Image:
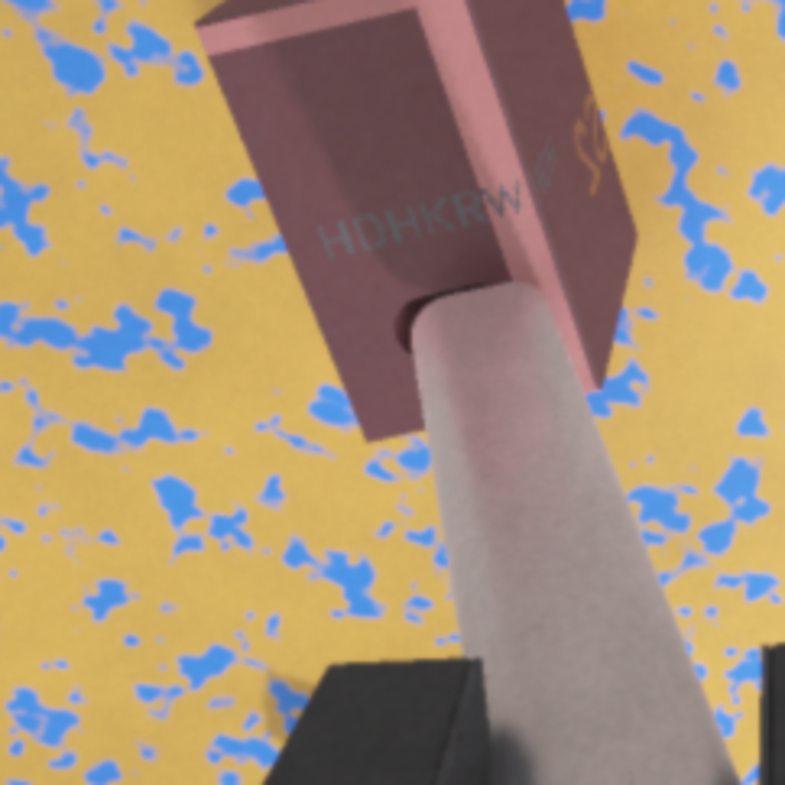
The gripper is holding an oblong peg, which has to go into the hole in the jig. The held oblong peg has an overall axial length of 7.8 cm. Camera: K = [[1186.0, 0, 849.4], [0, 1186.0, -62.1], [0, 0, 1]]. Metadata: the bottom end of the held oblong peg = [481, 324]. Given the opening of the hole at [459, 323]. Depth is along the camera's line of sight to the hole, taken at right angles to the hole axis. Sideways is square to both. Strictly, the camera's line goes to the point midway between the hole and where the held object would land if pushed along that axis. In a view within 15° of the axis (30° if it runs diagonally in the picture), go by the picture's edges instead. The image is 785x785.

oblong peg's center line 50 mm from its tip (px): [563, 616]
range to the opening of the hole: 15.8 cm
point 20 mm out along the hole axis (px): [408, 434]
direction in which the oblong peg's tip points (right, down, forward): [-0.41, -0.17, 0.90]
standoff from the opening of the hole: 4 mm
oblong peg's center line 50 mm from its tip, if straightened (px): [321, 707]
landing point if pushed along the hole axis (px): [490, 305]
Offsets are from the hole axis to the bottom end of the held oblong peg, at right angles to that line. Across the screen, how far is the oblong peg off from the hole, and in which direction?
2 mm to the right
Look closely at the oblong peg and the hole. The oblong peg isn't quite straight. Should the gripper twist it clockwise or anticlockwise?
anticlockwise
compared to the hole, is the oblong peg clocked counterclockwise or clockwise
clockwise
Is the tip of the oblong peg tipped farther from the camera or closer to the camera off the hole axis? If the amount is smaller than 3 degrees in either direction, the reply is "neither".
farther
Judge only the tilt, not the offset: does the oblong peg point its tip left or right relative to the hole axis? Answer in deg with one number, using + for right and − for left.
-17
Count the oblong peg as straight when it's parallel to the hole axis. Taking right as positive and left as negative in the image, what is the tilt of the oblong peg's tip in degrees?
-17°
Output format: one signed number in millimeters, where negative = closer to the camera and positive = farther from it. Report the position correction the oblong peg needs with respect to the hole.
4
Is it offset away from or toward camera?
Toward
